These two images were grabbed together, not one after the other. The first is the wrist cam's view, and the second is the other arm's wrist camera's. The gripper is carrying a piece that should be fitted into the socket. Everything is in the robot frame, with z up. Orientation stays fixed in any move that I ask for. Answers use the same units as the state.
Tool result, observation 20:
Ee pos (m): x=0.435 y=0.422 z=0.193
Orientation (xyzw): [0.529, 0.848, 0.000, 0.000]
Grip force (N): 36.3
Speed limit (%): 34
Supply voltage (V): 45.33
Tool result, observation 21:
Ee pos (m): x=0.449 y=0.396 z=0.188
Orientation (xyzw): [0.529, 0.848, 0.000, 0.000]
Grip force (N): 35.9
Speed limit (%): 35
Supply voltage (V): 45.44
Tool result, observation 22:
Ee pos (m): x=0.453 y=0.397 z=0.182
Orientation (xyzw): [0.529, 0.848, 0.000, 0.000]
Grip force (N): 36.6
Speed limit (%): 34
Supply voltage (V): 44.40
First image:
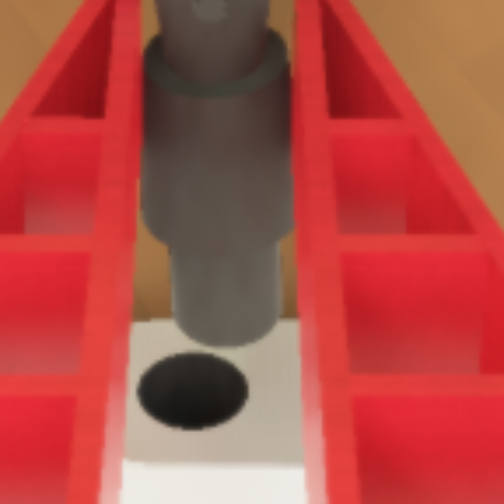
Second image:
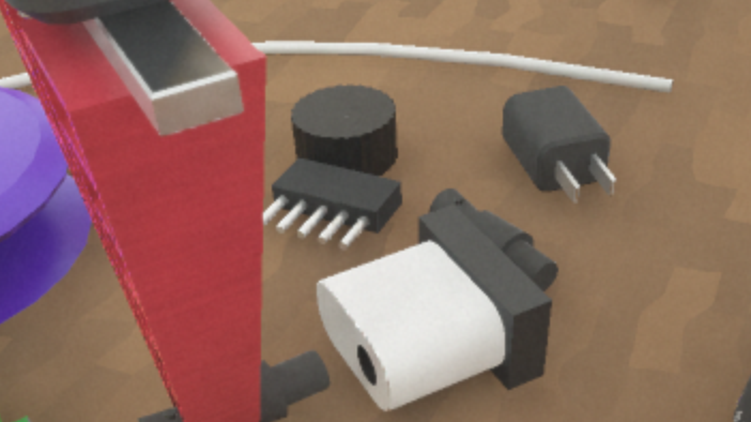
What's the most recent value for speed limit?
34%
